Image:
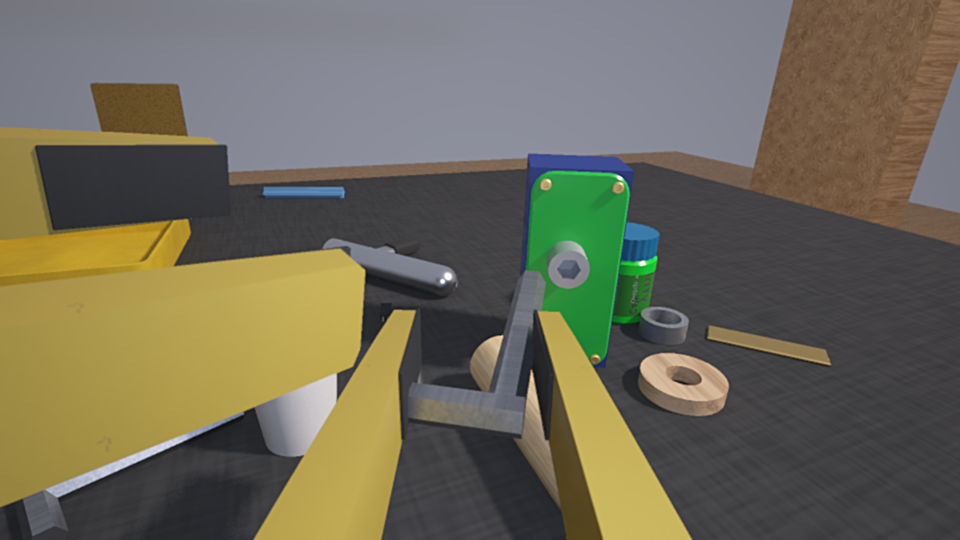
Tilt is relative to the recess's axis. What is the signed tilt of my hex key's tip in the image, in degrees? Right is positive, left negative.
9°

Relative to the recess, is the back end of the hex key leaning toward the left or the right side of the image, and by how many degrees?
Toward the left side, 9 degrees

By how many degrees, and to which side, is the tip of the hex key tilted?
9° to the right

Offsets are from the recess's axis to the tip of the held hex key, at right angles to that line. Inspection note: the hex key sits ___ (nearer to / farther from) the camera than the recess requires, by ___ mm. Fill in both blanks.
Nearer to, 14.5 mm

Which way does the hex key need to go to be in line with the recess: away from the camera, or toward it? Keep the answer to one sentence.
It needs to go away from the camera.

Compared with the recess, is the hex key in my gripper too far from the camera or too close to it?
It's too close to the camera.

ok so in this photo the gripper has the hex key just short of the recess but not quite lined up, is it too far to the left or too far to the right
too far to the left

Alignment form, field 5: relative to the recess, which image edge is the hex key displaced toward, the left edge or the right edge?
Left edge

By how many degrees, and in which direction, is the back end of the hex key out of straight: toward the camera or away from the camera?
4°, away from the camera
